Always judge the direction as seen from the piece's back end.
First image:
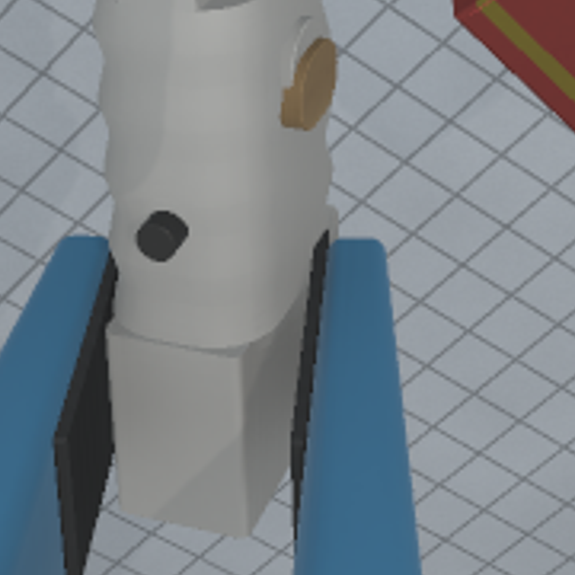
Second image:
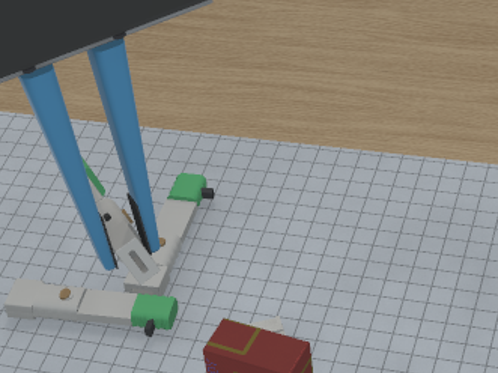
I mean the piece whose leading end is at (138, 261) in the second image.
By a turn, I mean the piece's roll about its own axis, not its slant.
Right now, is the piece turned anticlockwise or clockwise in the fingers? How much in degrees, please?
16.6 deg clockwise
